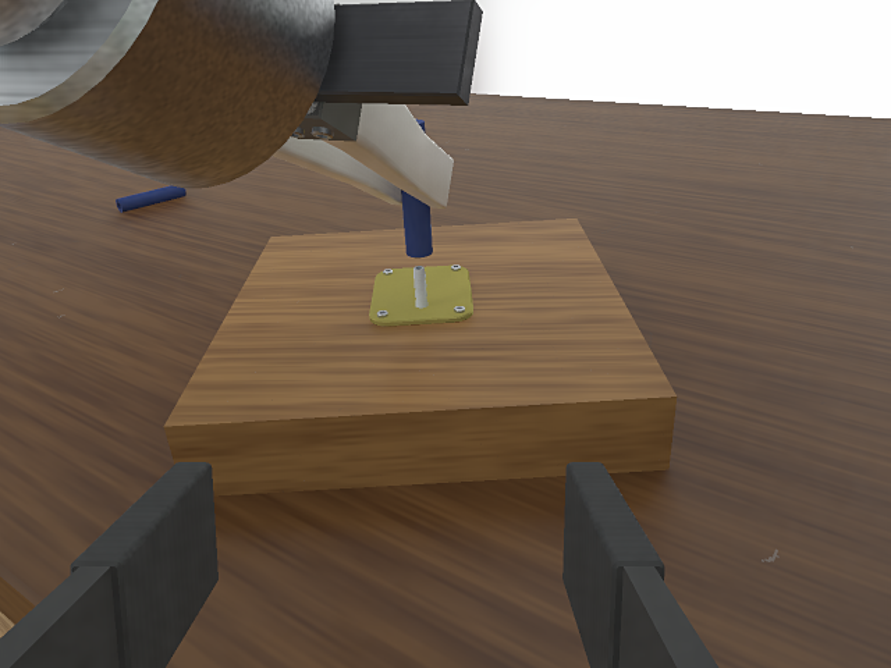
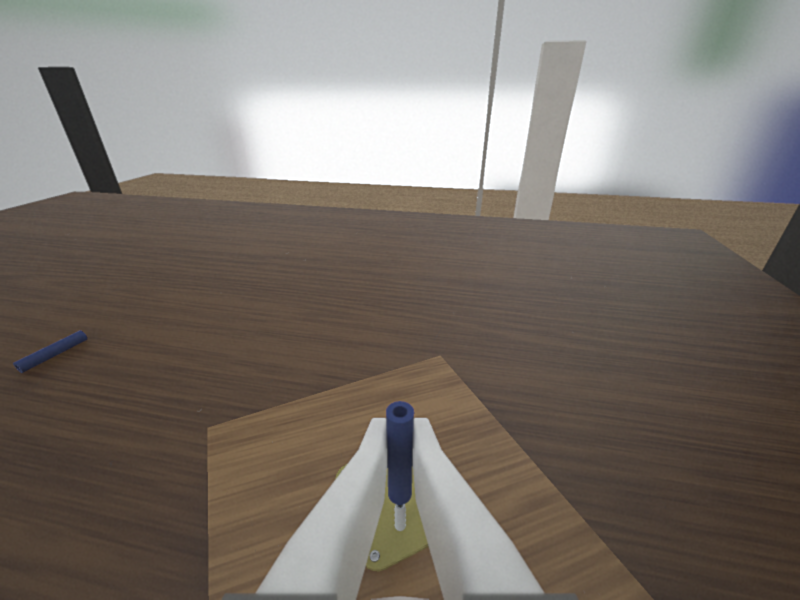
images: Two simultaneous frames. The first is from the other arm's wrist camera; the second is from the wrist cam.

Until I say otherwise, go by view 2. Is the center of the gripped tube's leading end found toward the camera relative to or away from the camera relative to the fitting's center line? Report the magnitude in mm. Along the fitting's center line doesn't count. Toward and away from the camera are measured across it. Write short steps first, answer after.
View 2: leading end at (399, 493), fitting at (400, 504)
View 1: leading end at (419, 253), fitting at (418, 267)
Let g be the gap along the axis, d the offset away from view 2's camera, and s the offset to the right in view 2
s ≈ -0.1 mm
In view 2 it looks 4.2 mm out along the axis: 0.5 g + 0.87 d = 4.2
In view 1 it looks 5.5 mm out along the axis: 0.93 g + 0.34 d - 0.17 s = 5.5
Solving: g = 5.2 mm, d = 1.8 mm
Final answer: Away, 1.8 mm
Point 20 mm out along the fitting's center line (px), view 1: (415, 218)
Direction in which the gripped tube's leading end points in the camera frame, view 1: [0.05, 0.89, 0.46]
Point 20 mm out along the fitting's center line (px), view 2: (400, 476)
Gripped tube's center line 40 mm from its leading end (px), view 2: (400, 429)
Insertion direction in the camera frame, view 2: [0.00, 0.86, 0.51]
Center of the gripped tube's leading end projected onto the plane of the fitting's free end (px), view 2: (399, 500)
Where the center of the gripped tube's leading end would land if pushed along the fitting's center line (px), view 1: (420, 266)
